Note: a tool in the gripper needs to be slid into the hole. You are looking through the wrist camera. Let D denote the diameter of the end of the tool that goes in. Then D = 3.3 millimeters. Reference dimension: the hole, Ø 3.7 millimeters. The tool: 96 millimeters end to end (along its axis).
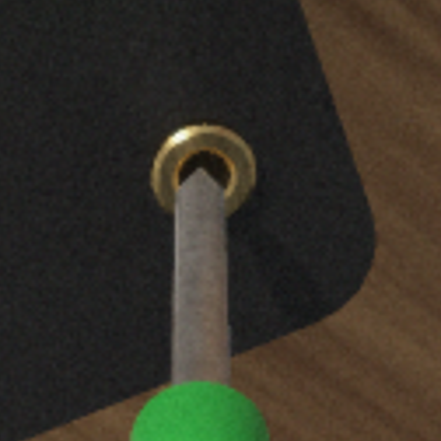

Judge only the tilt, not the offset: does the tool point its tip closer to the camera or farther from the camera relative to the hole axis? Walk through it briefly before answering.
Tip at (200, 170)
30 mm back along its center line: (200, 377)
If it were straight, that would be at (256, 380)
The difference has a component of 16.8 px closer to the camera
At about 15.52 px/mm, that's 16.8 / 15.52 = 1.1 mm
Its tail end leans asin(1.1 / 30) = 2° that way, so its tip points farther from the camera
Answer: farther
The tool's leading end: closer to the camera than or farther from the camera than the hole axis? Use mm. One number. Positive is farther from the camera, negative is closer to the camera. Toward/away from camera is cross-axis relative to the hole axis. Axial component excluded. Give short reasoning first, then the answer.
Tip at (200, 170), hole at (204, 178)
Gap along the axis ≈ 0.8 mm
Pushed straight in, it lands at (199, 166)
Its miss has a component of 13.5 px closer to the camera
Scale that way ≈ 13.65 px/mm
Offset = 13.5 / 13.65 = 1.0 mm
Answer: -1.0
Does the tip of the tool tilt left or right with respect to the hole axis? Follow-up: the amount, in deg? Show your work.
Tip at (200, 170)
30 mm back along its center line: (200, 377)
If it were straight, that would be at (256, 380)
The difference has a component of 53.5 px left
At about 17.55 px/mm, that's 53.5 / 17.55 = 3.0 mm
Its tail end leans asin(3.0 / 30) = 6° that way, so its tip points right
Answer: right, 6 degrees
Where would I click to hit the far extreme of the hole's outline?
(211, 203)
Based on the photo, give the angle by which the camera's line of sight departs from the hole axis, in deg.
24 degrees
